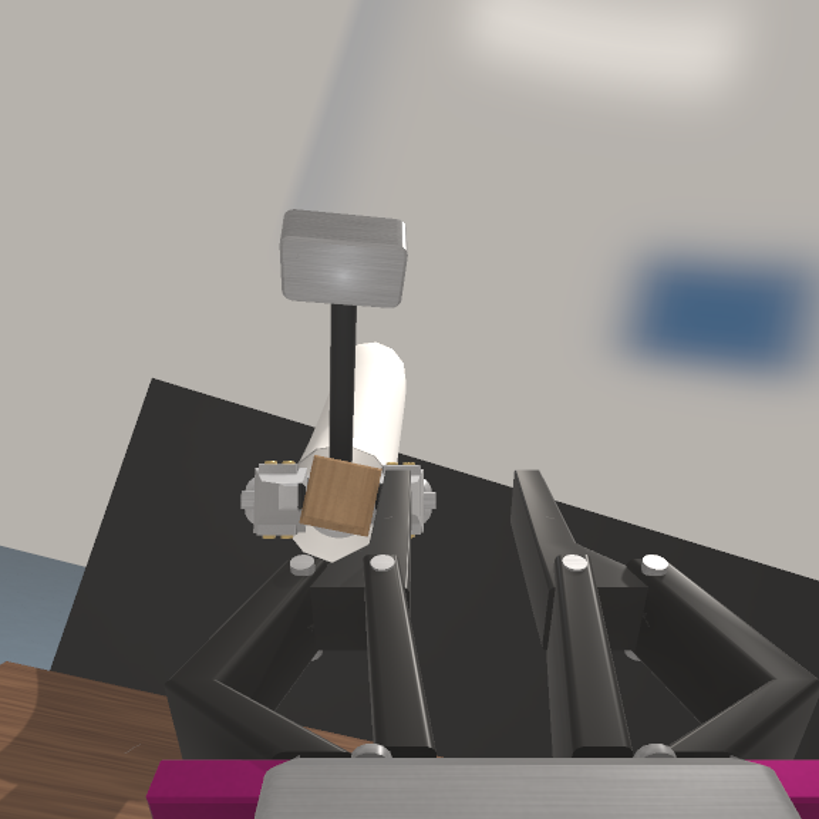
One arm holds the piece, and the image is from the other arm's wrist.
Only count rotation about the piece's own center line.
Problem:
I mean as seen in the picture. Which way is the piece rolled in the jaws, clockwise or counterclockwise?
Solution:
clockwise
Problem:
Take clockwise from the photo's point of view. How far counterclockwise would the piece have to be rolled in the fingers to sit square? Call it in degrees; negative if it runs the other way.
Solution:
+11
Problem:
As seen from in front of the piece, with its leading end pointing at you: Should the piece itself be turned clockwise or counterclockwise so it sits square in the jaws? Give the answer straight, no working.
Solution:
counterclockwise
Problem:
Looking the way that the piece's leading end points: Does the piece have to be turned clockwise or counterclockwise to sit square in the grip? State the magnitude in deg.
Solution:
11 deg clockwise
